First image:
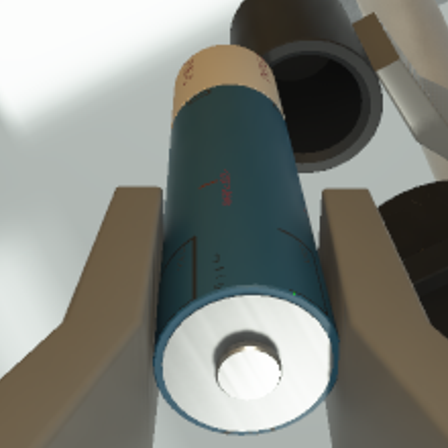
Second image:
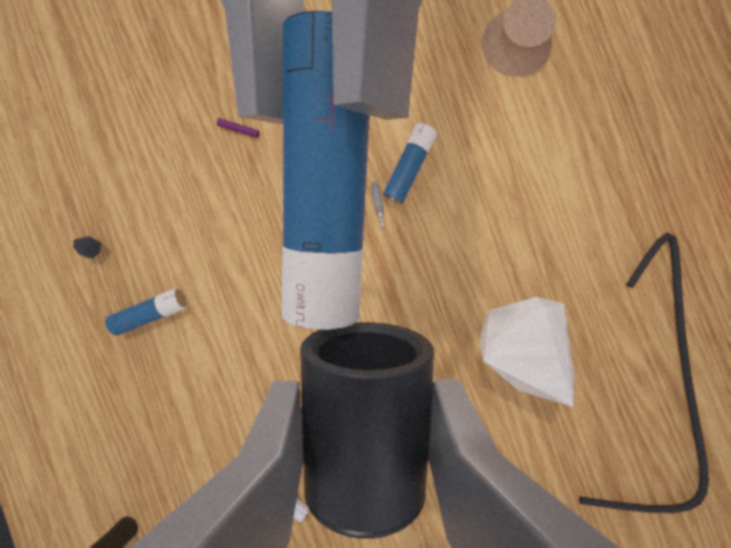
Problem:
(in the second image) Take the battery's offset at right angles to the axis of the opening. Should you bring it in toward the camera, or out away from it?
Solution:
In toward the camera
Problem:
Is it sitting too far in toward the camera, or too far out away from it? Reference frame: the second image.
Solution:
Too far out away from it
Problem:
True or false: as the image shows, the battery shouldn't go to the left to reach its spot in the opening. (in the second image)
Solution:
True
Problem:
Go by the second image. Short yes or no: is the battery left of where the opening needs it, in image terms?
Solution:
Yes
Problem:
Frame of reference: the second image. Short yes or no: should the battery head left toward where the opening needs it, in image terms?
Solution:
No
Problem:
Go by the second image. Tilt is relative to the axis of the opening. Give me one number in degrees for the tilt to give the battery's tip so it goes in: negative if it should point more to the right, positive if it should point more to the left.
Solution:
-2.2°
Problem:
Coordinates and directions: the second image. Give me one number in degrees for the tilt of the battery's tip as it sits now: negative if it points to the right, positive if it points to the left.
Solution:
+2.2°
